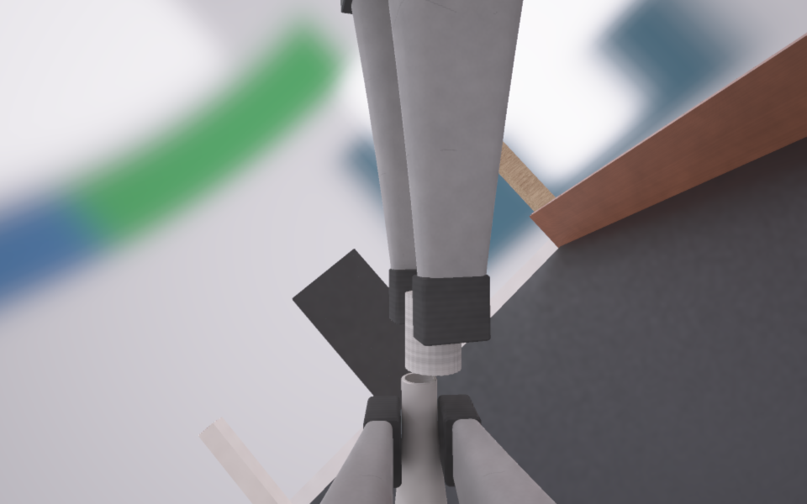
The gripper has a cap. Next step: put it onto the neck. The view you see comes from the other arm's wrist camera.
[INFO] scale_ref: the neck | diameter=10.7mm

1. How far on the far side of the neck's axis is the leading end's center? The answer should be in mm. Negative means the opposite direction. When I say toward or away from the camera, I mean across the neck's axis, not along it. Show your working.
Leading end at (433, 366), neck at (419, 377)
Gap along the axis ≈ 4.2 mm
Pushed straight on, it lands at (433, 380)
Its miss has a component of 3.0 px toward the camera
Scale that way ≈ 1.17 px/mm
Offset = 3.0 / 1.17 = 2.6 mm
Final answer: -2.6
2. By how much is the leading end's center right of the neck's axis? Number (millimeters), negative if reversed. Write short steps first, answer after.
Leading end at (433, 366), neck at (419, 377)
Gap along the axis ≈ 4.2 mm
Pushed straight on, it lands at (433, 380)
Its miss has a component of 14.2 px right
Scale that way ≈ 3.35 px/mm
Offset = 14.2 / 3.35 = 4.2 mm
Final answer: 4.2
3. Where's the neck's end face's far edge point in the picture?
(419, 371)
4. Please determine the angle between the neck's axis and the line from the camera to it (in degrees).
71°
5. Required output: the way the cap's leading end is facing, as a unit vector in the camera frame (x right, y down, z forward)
[0.00, 1.00, -0.01]
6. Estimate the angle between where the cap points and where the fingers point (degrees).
1°
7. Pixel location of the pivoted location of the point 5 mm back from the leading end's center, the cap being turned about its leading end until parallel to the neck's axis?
(432, 349)
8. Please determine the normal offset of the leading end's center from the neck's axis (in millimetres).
5.0 mm
